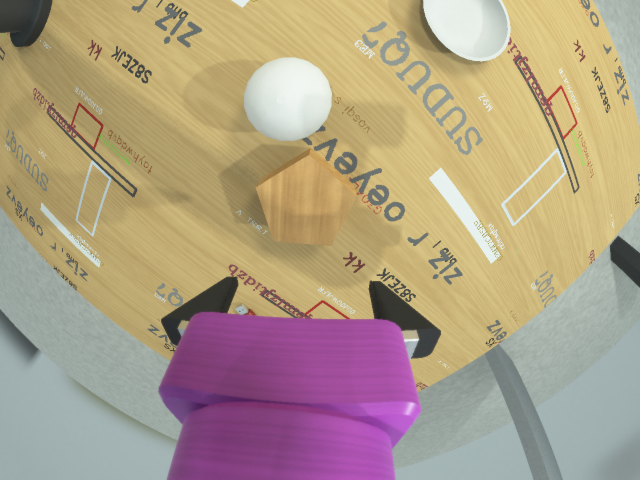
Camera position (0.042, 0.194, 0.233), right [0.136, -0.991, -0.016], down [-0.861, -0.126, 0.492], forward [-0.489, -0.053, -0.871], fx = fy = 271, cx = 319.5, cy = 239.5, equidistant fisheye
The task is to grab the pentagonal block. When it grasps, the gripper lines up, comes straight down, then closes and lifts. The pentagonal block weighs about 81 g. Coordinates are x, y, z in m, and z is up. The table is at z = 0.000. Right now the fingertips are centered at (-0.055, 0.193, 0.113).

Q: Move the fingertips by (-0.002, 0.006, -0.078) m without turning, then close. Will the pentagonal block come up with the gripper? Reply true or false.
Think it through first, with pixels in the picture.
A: Open fingertips: (256, 223) and (348, 225)
Their height above the table: 0.035 m
Way in: clear.
Between the pads: nothing. They close 0.004 m short of it.
Answer: false

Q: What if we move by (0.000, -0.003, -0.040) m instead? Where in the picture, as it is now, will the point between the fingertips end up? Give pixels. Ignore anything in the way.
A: (311, 247)

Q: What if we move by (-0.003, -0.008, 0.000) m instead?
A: (315, 289)

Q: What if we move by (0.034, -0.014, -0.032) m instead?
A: (334, 208)

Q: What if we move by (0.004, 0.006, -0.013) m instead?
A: (294, 263)

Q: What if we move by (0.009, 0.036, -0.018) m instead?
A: (248, 245)

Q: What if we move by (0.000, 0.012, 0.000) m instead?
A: (281, 280)

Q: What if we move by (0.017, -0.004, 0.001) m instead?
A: (312, 260)

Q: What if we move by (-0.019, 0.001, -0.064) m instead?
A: (304, 251)
